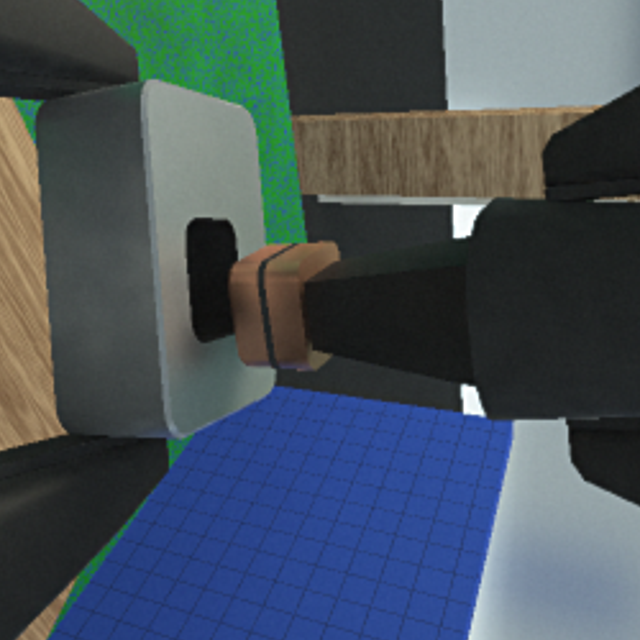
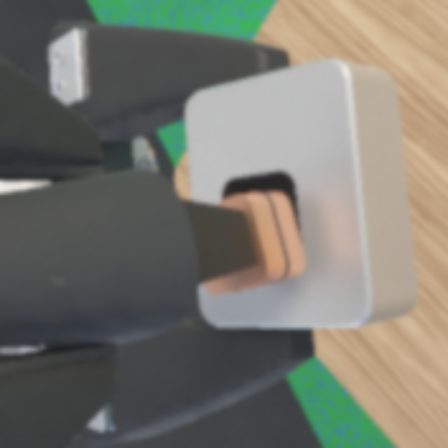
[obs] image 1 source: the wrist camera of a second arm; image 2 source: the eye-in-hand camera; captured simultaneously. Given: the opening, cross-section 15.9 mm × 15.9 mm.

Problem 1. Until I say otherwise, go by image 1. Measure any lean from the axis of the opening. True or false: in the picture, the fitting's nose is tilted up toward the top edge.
True

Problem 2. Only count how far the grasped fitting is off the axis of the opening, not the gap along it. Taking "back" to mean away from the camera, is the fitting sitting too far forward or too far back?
too far back

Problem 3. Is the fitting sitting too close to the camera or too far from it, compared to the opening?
Too far

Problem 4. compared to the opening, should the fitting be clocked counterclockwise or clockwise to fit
clockwise

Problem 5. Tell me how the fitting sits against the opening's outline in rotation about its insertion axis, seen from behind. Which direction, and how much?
Counterclockwise, 11.4 degrees

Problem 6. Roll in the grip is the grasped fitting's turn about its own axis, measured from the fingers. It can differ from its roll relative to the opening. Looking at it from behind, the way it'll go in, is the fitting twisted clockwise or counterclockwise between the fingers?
counterclockwise

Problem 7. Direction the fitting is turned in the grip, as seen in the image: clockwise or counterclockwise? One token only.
counterclockwise

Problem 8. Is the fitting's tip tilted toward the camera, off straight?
No.

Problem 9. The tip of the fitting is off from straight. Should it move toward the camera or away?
toward

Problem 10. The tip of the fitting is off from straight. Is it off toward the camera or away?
away

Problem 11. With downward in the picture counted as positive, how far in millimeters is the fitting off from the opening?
+3.7 mm

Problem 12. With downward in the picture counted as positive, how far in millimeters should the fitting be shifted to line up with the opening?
-3.7 mm
